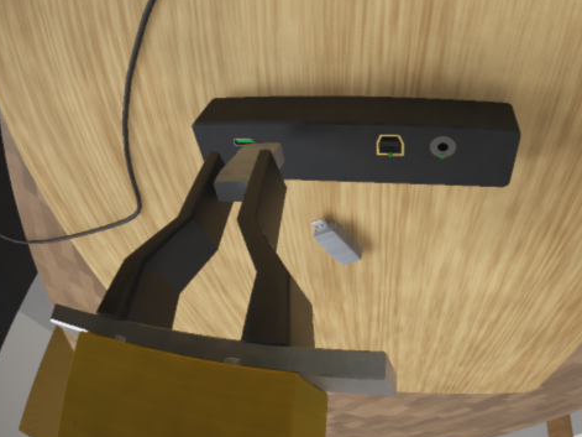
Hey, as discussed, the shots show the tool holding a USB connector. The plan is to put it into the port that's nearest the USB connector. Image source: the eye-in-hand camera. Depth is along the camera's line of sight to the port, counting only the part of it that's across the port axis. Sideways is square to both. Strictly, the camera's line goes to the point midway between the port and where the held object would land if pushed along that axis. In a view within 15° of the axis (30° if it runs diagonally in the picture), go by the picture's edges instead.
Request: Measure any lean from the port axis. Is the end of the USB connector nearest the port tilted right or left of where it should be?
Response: right
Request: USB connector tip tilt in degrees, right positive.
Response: 8
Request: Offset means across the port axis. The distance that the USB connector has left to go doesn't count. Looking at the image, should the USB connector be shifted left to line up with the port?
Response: Yes
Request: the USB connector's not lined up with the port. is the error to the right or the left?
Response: to the right
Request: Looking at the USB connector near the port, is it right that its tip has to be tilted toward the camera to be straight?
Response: Yes
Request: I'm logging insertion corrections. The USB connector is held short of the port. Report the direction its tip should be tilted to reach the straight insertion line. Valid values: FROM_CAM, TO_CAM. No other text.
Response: TO_CAM
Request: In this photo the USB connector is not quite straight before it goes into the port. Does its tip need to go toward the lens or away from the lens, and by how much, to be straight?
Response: Toward the lens, 10°
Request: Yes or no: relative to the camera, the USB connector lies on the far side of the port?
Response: No
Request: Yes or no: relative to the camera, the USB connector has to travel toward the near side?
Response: No
